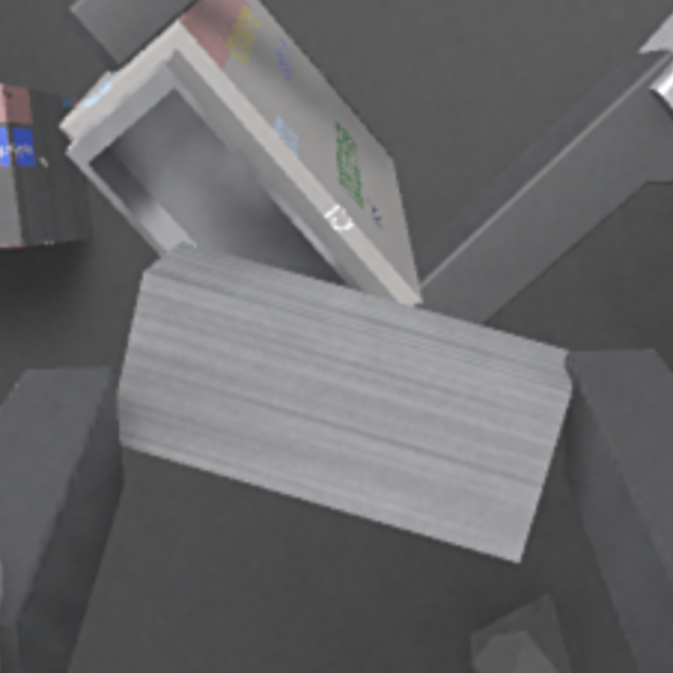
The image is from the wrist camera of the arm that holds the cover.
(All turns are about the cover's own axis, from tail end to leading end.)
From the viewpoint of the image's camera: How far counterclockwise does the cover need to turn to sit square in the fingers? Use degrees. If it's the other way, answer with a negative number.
16

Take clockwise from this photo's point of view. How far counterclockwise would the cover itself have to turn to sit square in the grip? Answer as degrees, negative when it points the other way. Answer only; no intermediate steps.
16

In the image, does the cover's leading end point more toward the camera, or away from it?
away
